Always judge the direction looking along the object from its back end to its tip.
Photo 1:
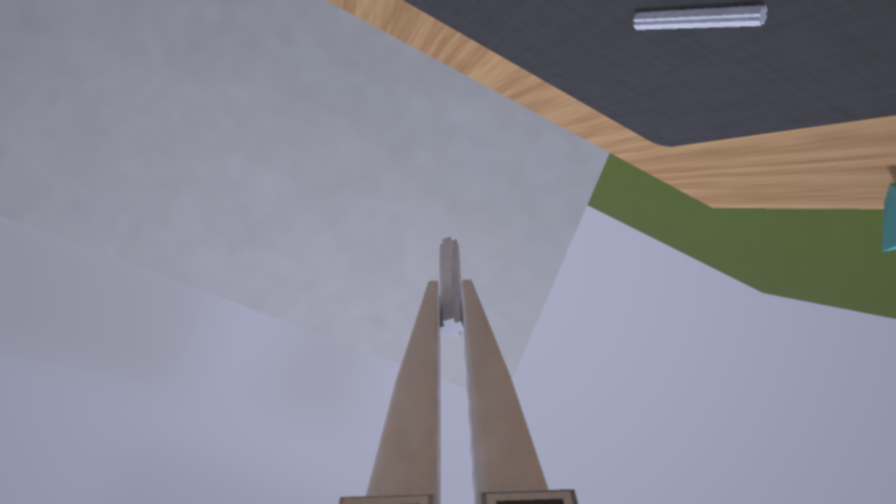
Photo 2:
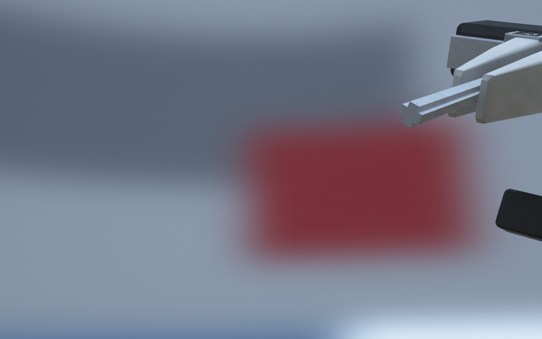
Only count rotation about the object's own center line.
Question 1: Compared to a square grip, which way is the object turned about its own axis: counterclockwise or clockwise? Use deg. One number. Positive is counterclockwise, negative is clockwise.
17

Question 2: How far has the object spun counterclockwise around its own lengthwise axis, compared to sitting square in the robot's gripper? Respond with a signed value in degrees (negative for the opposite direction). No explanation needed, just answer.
17
